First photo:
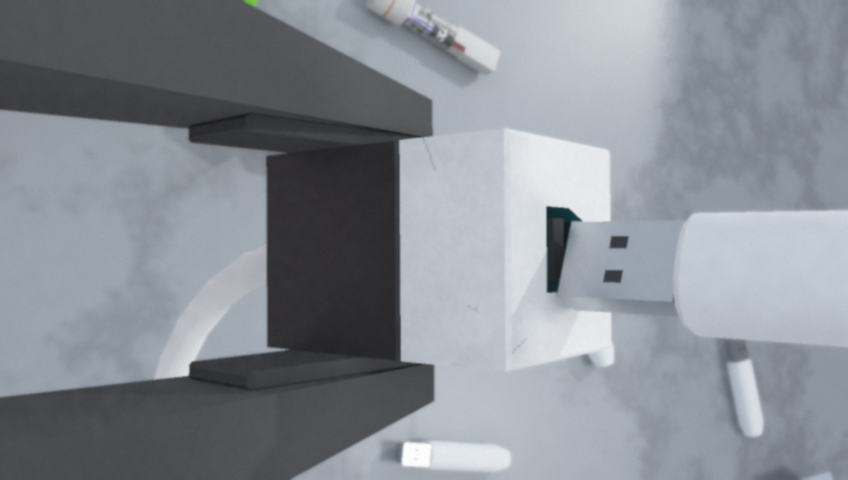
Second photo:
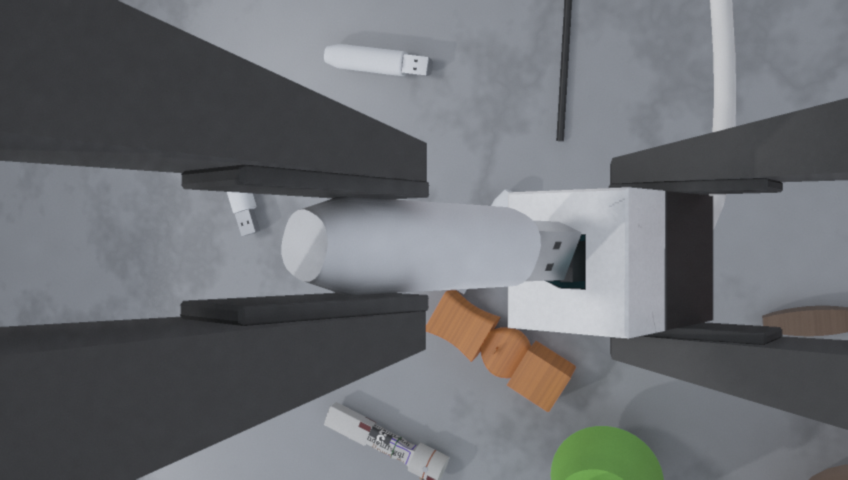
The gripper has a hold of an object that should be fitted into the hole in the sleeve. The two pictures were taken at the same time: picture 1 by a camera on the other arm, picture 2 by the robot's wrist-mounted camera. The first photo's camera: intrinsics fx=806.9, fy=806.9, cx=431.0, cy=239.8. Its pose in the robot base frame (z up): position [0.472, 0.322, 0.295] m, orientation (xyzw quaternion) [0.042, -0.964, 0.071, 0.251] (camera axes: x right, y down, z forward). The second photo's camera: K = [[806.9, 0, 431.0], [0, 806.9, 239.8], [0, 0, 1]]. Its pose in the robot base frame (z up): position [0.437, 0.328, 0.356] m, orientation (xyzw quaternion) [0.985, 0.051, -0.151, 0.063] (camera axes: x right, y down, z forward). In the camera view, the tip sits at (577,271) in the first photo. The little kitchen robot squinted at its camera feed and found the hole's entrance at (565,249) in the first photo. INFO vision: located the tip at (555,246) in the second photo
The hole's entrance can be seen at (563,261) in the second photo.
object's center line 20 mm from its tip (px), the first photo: (783,277)
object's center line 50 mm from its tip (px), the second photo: (307,245)
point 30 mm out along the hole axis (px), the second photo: (442,267)
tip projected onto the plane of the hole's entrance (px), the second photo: (557,246)
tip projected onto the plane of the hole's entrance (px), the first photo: (570,271)

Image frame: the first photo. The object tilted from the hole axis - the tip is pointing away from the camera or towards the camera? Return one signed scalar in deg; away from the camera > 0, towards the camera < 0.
-1

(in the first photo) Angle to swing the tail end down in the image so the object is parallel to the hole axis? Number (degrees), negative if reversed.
-1

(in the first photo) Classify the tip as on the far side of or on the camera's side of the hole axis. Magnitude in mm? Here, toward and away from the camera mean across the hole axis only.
far side, 1 mm

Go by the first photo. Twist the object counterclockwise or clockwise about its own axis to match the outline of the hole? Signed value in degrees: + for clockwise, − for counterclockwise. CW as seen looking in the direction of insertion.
-23

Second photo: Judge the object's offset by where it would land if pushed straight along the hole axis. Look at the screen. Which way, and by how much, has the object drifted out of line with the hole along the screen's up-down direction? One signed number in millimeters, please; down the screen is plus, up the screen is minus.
-2 mm

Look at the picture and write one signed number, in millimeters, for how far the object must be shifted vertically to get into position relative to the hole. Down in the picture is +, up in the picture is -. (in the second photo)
+2 mm

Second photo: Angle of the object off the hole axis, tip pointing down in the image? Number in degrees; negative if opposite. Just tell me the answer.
1
